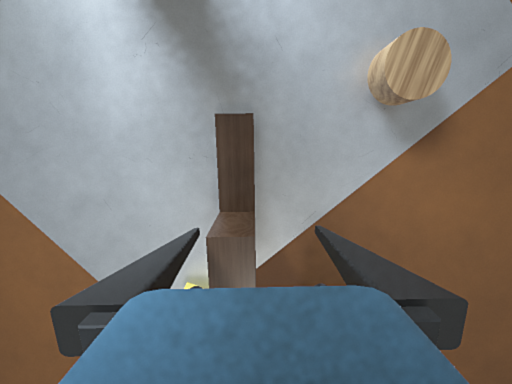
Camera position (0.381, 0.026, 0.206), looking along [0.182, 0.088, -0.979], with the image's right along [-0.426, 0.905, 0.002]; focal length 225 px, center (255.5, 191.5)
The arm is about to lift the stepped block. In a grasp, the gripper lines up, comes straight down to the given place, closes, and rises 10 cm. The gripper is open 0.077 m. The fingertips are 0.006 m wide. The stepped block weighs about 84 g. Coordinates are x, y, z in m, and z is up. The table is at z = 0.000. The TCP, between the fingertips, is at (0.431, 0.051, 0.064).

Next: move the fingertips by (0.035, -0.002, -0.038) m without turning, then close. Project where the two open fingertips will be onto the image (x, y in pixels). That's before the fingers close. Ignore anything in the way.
(192, 248) and (281, 247)

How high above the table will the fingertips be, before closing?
0.027 m

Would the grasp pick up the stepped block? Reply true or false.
true
